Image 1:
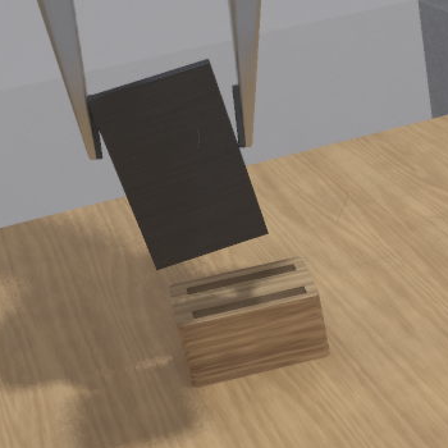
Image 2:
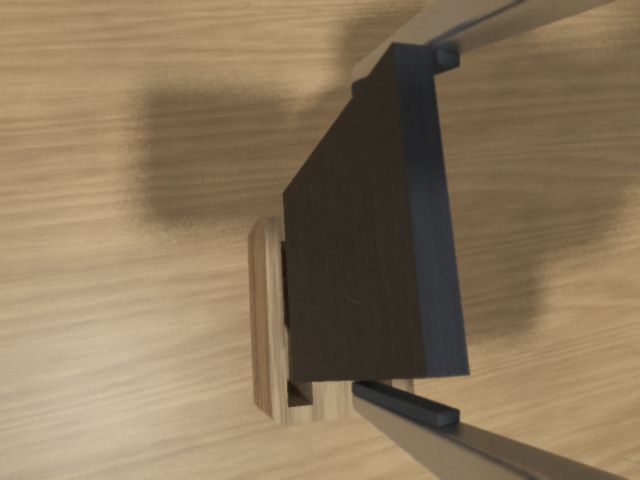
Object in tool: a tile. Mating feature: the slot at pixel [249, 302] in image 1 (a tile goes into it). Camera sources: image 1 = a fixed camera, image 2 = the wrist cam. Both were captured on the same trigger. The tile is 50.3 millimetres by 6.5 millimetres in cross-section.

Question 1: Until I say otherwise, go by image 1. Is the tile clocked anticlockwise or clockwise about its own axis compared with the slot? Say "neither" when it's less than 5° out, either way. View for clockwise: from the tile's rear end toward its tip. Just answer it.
neither
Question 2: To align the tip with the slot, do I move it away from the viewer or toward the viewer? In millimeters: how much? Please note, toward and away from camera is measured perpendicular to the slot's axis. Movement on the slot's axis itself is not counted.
away, 7.4 mm
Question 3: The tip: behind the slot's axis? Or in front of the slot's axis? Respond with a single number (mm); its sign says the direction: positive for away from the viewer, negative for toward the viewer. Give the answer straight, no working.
-7.4
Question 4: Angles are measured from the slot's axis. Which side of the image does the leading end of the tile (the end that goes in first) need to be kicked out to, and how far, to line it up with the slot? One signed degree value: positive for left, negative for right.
7°
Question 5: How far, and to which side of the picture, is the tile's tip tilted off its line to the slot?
7° to the right
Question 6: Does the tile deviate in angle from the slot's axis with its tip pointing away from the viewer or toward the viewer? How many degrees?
0°
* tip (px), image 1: (212, 249)
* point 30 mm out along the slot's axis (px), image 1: (235, 241)
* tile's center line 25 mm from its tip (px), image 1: (192, 196)
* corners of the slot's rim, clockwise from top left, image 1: (191, 311), (303, 286), (307, 293), (193, 319)
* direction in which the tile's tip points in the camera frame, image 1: [0.23, 0.81, 0.54]
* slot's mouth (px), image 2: (296, 322)
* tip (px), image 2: (299, 284)
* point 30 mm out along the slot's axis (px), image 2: (324, 324)
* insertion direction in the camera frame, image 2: [-0.29, 0.12, 0.95]
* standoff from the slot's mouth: 31.5 mm
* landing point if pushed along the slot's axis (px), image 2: (273, 288)
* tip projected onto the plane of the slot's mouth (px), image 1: (227, 314)
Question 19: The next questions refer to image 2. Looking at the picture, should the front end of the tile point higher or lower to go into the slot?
higher
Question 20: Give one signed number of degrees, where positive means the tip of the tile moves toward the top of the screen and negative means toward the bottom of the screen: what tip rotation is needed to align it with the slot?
7
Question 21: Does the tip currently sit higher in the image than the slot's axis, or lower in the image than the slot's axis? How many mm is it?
higher, 10.5 mm
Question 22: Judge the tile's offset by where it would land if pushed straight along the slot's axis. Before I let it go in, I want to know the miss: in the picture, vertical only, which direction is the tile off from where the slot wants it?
Up
